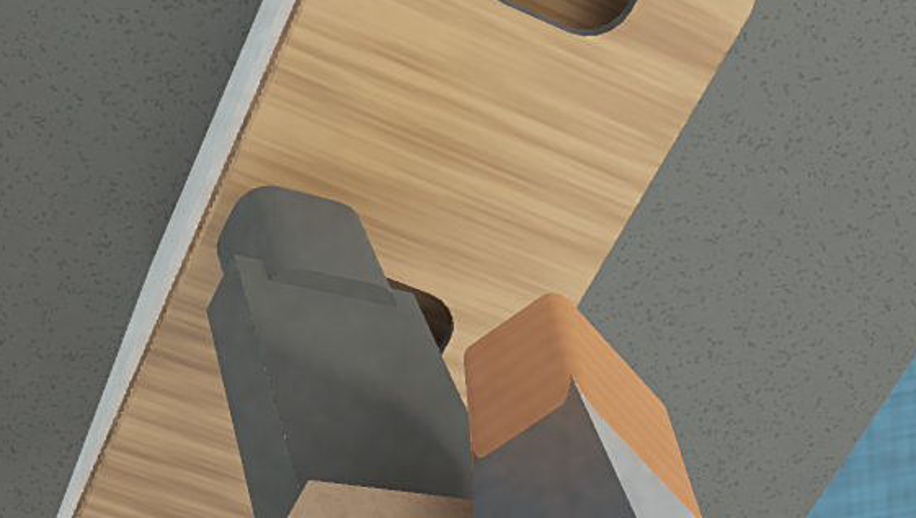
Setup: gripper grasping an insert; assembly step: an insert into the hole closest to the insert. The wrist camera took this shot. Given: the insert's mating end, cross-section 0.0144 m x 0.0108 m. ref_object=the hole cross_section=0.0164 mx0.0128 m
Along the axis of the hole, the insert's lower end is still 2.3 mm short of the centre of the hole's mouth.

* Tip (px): (288, 233)
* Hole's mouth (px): (376, 327)
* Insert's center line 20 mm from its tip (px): (333, 361)
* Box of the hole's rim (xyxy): [298, 267, 453, 384]
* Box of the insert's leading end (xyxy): [219, 185, 355, 278]
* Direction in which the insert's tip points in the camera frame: [-0.31, -0.51, 0.80]
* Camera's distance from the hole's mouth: 13.4 cm
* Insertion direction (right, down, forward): [-0.04, -0.41, 0.91]
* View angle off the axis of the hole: 34 degrees
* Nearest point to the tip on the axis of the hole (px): (375, 339)
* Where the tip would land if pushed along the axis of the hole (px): (290, 222)

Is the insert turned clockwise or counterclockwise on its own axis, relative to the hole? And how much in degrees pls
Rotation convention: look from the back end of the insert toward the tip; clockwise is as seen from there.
2 degrees clockwise

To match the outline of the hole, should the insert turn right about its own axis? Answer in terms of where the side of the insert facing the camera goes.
No

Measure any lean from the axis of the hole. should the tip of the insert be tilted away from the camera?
yes

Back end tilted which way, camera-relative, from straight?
Away from the camera.

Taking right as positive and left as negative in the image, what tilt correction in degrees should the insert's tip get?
17°

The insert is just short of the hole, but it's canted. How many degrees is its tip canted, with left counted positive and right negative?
+17°

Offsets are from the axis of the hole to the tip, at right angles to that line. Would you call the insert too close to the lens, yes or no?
Yes

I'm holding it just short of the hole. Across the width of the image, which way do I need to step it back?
To the right.

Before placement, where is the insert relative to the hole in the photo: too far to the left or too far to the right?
It's too far to the left.
